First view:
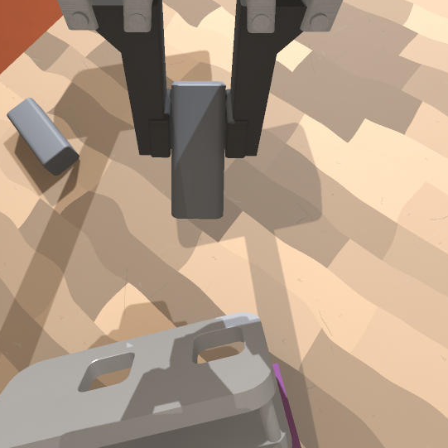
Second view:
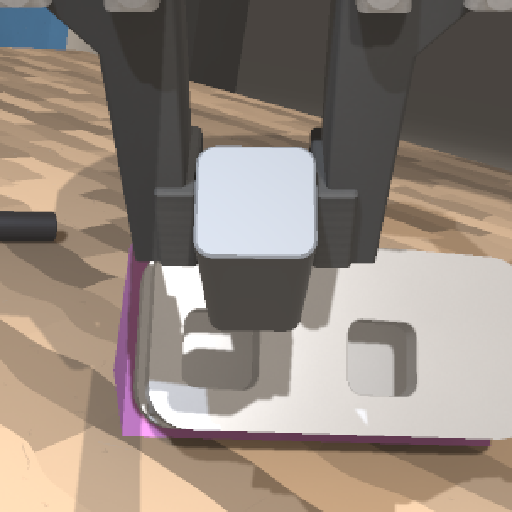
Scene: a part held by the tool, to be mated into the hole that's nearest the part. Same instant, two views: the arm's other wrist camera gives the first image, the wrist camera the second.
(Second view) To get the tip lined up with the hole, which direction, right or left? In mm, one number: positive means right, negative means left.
6.4
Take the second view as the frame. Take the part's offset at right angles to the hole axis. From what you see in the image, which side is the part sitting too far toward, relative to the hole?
The left
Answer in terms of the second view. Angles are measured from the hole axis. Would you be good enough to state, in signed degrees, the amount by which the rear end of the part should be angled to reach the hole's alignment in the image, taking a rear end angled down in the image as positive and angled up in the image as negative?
+8°
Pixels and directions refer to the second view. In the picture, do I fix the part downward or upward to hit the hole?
Fix it downward in the picture.
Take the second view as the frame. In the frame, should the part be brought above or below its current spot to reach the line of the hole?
Below
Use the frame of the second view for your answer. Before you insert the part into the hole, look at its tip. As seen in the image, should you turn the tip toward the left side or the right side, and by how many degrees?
The left side, 15 degrees
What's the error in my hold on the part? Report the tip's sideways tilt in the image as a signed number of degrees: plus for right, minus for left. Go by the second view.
15°
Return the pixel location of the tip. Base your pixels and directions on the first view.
[197, 209]
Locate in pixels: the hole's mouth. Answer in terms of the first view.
[217, 343]
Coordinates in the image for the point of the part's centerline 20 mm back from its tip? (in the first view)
[197, 156]
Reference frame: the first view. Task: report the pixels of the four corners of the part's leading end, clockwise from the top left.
[175, 201], [219, 202], [222, 219], [172, 218]
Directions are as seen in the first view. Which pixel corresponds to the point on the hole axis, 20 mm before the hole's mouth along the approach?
[204, 295]
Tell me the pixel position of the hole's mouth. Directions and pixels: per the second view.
[221, 349]
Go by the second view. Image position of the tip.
[254, 286]
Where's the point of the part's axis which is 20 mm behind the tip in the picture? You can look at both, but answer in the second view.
[255, 255]
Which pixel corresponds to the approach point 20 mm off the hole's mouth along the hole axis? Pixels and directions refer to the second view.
[241, 342]
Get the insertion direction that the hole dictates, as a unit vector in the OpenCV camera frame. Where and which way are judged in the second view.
[-0.26, 0.23, 0.94]
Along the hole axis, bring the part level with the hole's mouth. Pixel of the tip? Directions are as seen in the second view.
[198, 317]
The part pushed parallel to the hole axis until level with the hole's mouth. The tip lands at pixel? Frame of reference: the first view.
[235, 350]
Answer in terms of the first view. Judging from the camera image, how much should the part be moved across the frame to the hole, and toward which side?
5.8 mm toward the left
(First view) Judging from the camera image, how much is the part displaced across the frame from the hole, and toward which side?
5.8 mm toward the right
